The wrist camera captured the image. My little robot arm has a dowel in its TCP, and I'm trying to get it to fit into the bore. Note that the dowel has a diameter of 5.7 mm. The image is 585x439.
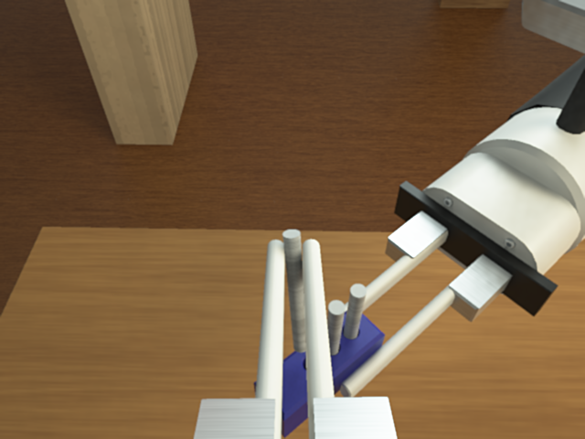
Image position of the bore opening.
(311,363)
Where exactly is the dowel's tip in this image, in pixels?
(301,347)
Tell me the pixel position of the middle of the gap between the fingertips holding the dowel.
(293,252)
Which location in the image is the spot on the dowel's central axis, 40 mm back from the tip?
(293,255)
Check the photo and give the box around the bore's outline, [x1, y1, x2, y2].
[302, 355, 319, 371]
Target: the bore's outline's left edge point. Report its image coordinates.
(302,362)
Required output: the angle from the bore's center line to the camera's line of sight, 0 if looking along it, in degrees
25°
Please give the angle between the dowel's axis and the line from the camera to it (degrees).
47°
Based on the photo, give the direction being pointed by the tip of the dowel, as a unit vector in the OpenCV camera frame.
[0.07, 0.88, 0.47]
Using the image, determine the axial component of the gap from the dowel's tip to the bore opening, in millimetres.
8.7 mm
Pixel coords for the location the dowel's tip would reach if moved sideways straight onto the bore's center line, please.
(311,353)
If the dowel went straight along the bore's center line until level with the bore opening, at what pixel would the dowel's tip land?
(300,357)
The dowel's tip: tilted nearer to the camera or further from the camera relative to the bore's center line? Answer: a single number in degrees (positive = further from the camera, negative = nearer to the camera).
-21
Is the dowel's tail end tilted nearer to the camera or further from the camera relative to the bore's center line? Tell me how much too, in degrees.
further, 21°
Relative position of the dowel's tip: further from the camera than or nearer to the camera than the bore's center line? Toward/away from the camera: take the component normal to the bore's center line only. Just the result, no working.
further
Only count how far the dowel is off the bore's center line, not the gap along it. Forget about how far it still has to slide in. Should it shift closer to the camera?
Yes
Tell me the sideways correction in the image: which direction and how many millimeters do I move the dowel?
Right, 4.1 mm
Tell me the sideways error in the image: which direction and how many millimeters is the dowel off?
Left, 4.1 mm
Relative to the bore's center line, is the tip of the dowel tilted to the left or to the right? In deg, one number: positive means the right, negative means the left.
6
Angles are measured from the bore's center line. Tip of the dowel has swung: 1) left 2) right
2
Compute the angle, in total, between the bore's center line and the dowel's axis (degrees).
21°
